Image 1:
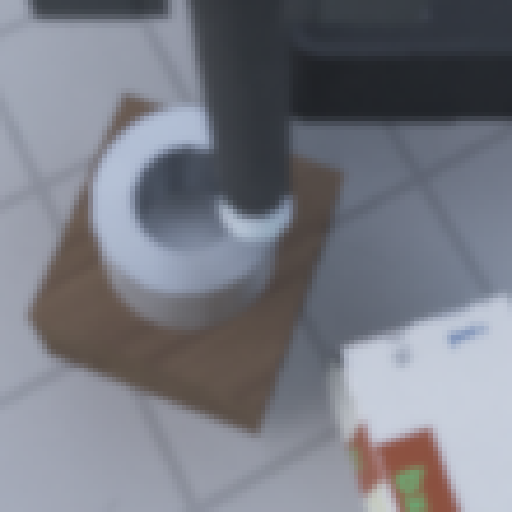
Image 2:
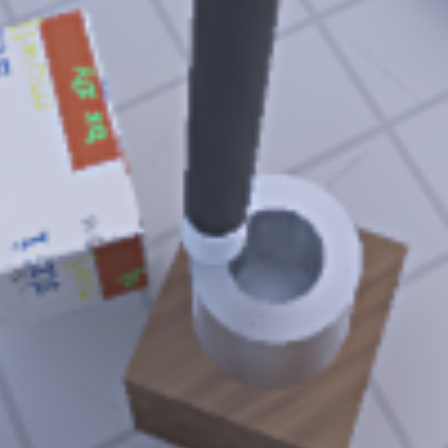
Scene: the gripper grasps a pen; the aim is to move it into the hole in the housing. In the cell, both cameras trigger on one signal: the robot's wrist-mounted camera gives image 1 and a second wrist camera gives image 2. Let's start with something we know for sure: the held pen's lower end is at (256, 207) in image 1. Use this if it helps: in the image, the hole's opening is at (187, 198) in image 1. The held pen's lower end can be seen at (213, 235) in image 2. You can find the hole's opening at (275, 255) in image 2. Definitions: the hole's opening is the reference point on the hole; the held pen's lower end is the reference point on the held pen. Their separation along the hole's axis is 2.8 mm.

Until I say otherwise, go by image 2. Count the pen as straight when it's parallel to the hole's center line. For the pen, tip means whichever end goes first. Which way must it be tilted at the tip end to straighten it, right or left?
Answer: right

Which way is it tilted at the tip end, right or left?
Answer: left

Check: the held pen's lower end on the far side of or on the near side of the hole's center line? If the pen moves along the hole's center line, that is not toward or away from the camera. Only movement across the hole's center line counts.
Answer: far side

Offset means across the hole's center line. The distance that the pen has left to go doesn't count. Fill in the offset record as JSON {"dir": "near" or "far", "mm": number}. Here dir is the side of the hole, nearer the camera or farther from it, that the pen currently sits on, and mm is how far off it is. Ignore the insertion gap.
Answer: {"dir": "far", "mm": 2.0}
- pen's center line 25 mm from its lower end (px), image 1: (252, 155)
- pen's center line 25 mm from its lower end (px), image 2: (219, 171)
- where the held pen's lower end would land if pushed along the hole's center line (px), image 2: (213, 242)
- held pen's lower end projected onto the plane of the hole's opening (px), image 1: (256, 212)

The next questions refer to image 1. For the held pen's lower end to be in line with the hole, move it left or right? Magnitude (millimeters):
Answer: 10.3 mm left
